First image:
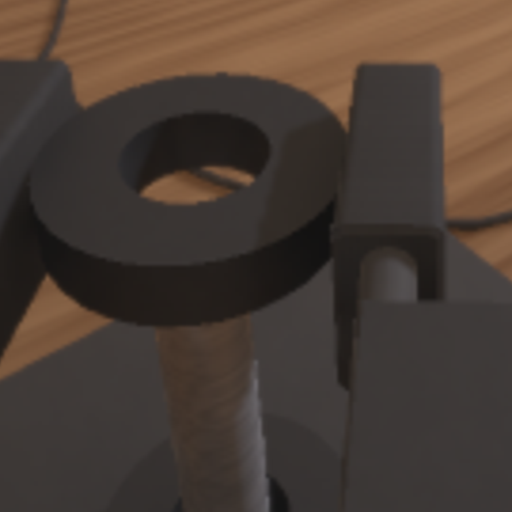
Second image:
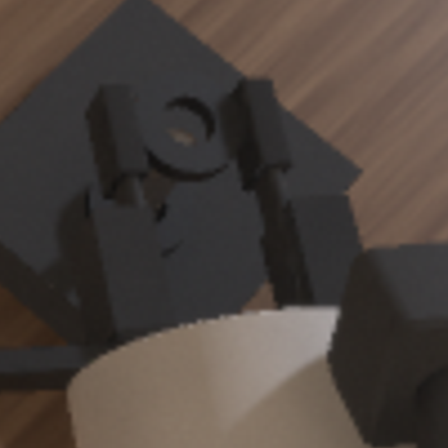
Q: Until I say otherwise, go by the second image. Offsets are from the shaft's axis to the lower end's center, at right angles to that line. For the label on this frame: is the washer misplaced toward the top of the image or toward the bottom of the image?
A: Top

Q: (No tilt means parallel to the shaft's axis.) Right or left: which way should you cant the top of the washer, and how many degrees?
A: Left, 2 degrees
